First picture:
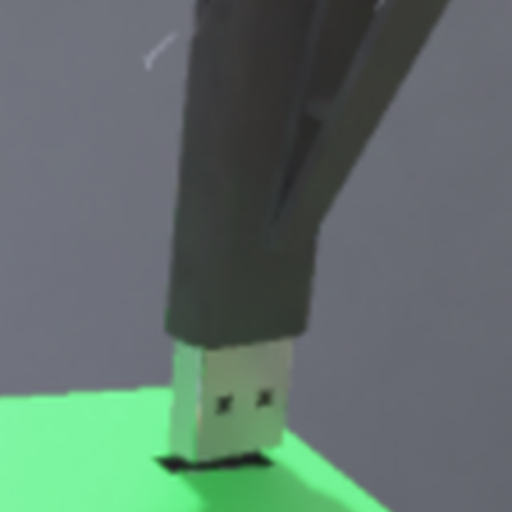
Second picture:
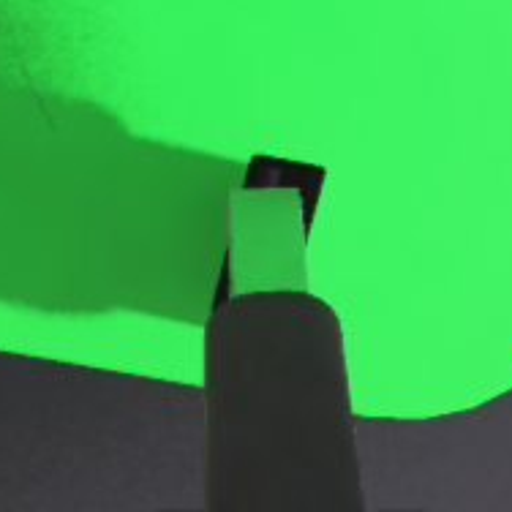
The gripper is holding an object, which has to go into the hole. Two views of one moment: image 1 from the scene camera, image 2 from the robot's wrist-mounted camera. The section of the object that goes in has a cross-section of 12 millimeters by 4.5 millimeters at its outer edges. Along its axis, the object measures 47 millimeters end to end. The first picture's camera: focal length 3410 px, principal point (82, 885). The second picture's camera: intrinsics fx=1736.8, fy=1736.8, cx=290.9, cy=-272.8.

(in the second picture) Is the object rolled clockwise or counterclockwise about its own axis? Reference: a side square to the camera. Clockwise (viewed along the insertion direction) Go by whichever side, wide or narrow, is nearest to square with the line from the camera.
Clockwise
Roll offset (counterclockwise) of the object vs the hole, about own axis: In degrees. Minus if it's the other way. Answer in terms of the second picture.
+13
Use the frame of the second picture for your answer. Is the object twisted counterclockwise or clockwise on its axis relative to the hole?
Counterclockwise
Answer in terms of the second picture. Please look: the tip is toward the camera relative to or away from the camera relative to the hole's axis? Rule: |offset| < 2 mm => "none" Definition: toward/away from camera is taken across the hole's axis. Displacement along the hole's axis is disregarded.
none
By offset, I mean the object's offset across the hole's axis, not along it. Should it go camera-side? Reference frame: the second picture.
Yes.
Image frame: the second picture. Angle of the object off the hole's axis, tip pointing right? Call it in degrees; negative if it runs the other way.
-2
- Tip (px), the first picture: (224, 449)
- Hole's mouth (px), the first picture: (213, 461)
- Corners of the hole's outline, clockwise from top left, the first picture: (148, 456), (257, 448), (279, 466), (168, 474)
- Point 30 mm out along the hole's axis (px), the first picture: (248, 168)
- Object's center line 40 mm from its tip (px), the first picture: (264, 48)
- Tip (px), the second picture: (263, 267)
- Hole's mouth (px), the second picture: (267, 241)
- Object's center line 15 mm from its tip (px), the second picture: (275, 436)
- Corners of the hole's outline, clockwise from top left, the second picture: (251, 151), (328, 166), (283, 328), (209, 314)
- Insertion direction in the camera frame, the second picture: [-0.02, -0.32, 0.95]
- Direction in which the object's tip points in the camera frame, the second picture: [-0.06, -0.33, 0.94]
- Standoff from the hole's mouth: 1.2 mm
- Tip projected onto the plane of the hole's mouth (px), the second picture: (263, 255)
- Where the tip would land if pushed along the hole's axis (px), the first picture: (223, 460)
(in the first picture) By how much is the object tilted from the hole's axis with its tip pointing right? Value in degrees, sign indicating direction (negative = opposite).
+1
